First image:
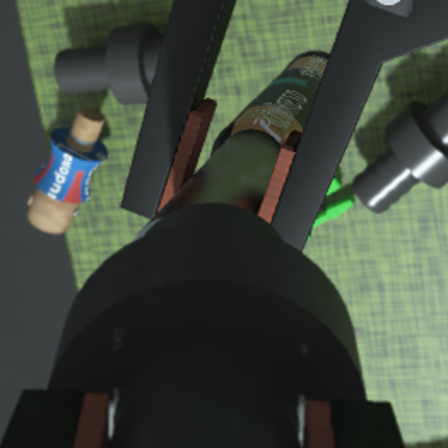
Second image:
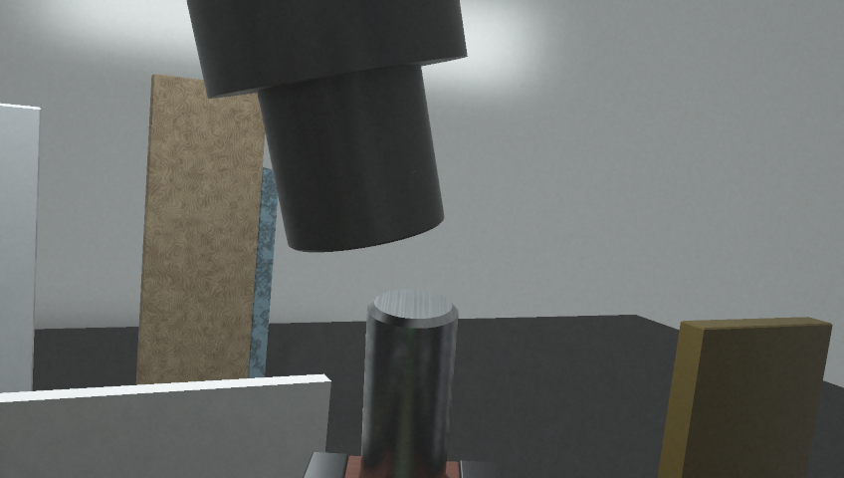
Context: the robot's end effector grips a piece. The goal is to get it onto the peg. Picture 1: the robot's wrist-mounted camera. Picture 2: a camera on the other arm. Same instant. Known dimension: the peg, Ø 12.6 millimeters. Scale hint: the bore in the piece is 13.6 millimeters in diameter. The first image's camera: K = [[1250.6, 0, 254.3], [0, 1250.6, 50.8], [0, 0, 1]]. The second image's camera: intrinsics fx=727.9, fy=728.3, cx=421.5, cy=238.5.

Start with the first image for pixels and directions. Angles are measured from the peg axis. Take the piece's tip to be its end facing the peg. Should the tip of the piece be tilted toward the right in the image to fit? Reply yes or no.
yes
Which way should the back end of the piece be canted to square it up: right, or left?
It should be canted left.
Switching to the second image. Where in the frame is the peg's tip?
(413, 303)
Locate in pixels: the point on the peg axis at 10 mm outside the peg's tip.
(417, 233)
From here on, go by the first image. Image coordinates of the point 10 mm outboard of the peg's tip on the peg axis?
(154, 289)
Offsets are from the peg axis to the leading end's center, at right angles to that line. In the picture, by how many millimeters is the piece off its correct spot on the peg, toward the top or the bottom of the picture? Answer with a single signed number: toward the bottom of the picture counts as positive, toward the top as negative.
-2.2 mm
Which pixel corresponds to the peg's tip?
(173, 265)
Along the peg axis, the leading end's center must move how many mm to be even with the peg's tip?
11.2 mm
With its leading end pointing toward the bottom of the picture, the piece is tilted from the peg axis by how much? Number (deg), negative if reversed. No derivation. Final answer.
-8
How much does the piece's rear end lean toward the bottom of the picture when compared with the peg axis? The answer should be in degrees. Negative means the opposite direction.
8
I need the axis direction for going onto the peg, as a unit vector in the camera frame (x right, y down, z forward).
[0.17, -0.13, 0.98]
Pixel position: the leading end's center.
(212, 278)
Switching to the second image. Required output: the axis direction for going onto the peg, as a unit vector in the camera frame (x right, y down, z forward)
[-0.06, 0.96, 0.29]
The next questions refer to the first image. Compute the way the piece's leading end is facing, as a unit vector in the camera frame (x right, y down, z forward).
[-0.01, -0.27, 0.96]
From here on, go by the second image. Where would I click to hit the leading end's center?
(366, 231)
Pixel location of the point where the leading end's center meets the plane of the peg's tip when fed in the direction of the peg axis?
(363, 313)
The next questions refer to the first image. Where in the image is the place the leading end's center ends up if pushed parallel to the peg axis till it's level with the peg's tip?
(229, 252)
